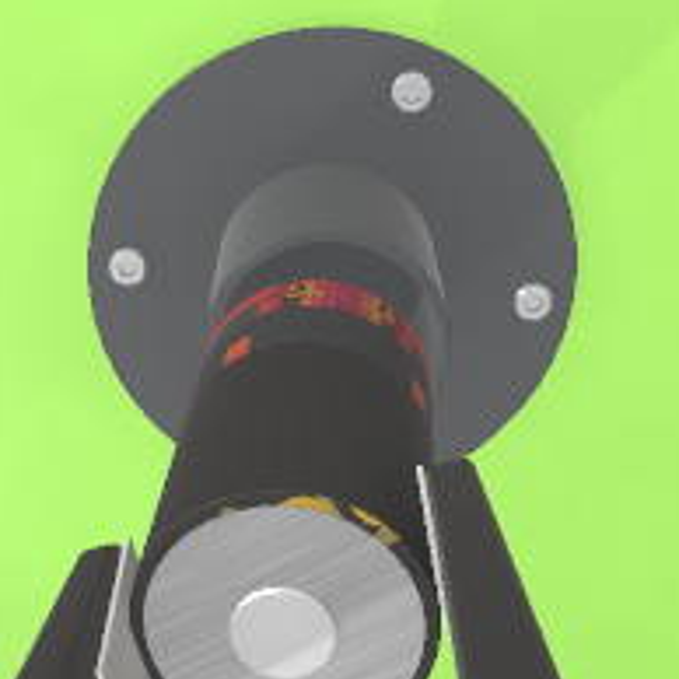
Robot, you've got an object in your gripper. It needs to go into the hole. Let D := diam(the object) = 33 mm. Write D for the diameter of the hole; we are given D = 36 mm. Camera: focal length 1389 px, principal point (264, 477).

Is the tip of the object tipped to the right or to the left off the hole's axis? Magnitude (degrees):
3 degrees right
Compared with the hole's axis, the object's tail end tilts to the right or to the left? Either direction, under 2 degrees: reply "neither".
Left
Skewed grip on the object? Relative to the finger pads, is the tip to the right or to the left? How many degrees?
4 degrees right
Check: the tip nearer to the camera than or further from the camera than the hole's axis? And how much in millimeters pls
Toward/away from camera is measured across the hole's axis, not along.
4.4 mm nearer
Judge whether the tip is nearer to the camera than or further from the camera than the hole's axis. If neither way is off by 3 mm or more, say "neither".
Nearer
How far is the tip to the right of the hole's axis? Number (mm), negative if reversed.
-1.9
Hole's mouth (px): (327, 349)
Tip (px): (315, 387)
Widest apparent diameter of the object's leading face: 229 px
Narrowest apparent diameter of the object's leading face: 207 px
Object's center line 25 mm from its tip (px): (304, 468)
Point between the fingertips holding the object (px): (289, 557)
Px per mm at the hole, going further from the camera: 5.8
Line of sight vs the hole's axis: 23 degrees
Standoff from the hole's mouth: 24.8 mm
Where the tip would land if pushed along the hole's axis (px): (315, 323)
